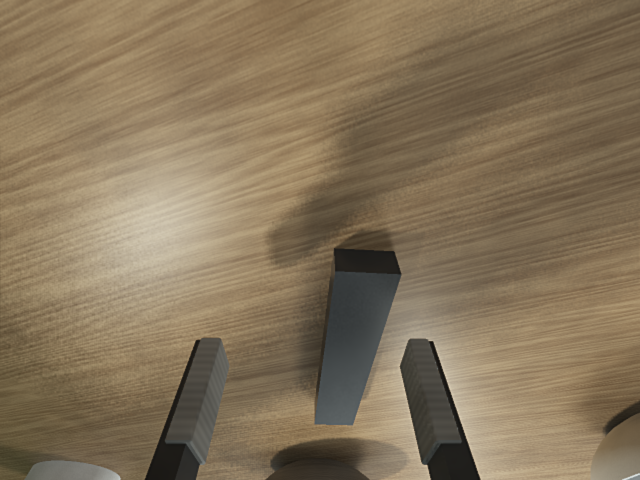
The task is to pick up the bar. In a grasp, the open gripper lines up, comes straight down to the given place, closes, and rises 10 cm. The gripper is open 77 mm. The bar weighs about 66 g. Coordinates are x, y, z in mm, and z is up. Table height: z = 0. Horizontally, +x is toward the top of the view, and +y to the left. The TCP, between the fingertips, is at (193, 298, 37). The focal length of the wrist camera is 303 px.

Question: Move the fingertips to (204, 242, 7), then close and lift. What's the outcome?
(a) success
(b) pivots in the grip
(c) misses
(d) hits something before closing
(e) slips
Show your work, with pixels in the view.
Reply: Open fingertips: (351, 282) and (507, 283)
Their height above the table: 7 mm
Way in: a finger hits the bar at (335, 310).
Answer: d

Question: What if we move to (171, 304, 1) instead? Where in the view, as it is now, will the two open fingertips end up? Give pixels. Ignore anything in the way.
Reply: (238, 315) and (372, 316)

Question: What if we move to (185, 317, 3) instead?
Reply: (209, 302) and (352, 303)

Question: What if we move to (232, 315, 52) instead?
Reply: (137, 324) and (380, 326)

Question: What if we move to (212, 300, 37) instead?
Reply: (212, 325) and (406, 326)

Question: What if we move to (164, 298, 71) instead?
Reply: (219, 466) and (409, 466)

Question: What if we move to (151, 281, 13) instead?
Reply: (279, 355) and (411, 355)

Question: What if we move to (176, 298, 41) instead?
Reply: (230, 379) and (399, 380)
